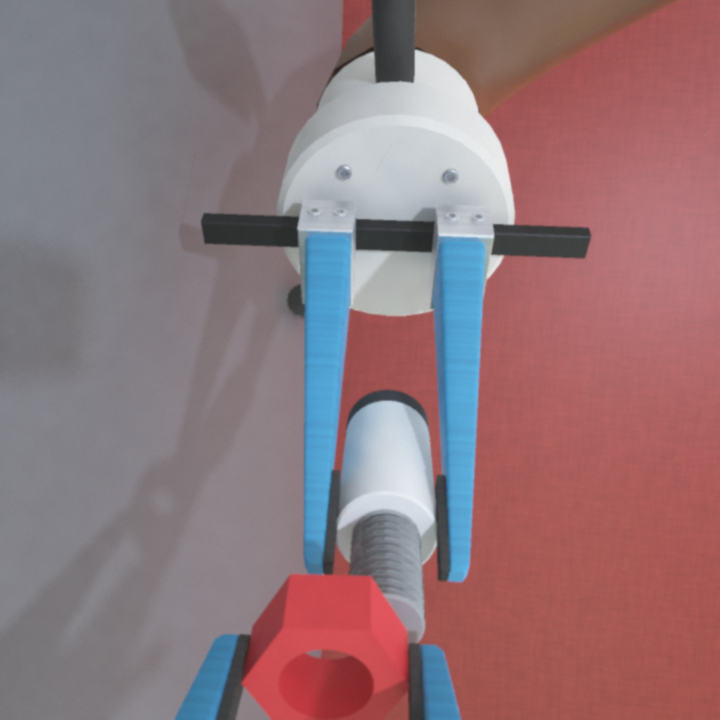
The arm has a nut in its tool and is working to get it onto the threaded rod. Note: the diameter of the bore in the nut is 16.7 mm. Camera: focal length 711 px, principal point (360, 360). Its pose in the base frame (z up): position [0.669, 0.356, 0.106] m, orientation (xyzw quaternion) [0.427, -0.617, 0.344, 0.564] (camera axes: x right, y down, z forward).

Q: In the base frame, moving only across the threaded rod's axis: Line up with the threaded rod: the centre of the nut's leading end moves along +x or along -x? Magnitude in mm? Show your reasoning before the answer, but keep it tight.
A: Move right ≈ 10.6 mm, along [-0.05, -0.10, 0.99]
Move to the far side ≈ 0.3 mm, along [-1.00, 0.00, -0.05]
x: 10.6 × -0.05 + 0.3 × -1.0 = -0.8 mm
Answer: -x, 0.8 mm
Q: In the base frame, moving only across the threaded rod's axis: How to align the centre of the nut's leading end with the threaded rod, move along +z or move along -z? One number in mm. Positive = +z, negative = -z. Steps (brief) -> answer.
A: Move right ≈ 10.6 mm, along [-0.05, -0.10, 0.99]
Move to the far side ≈ 0.3 mm, along [-1.00, 0.00, -0.05]
z: 10.6 × 0.99 + 0.3 × -0.05 = 10.5 mm
Answer: 10.5
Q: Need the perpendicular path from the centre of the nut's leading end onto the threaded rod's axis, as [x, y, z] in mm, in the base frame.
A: [-0.8, -1.0, 10.6]
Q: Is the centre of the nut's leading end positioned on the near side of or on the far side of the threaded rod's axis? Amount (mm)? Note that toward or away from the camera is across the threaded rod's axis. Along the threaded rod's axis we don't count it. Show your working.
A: Leading end at (329, 626), threaded rod at (385, 626)
Gap along the axis ≈ 1.3 mm
Pushed straight on, it lands at (330, 622)
Its miss has a component of 1.2 px to the near side
Scale that way ≈ 3.96 px/mm
Offset = 1.2 / 3.96 = 0.3 mm
Answer: Near side, 0.3 mm
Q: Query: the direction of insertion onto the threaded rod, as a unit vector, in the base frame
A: [0.00, -1.00, -0.10]
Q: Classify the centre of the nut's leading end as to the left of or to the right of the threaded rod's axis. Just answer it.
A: Left
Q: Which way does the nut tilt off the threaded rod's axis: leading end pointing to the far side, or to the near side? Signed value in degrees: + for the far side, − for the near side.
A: 0
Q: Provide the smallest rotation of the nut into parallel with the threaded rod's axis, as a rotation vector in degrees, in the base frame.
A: [-2, 0, 0]
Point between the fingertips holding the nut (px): (329, 648)
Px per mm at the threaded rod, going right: 5.2
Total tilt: 2 deg
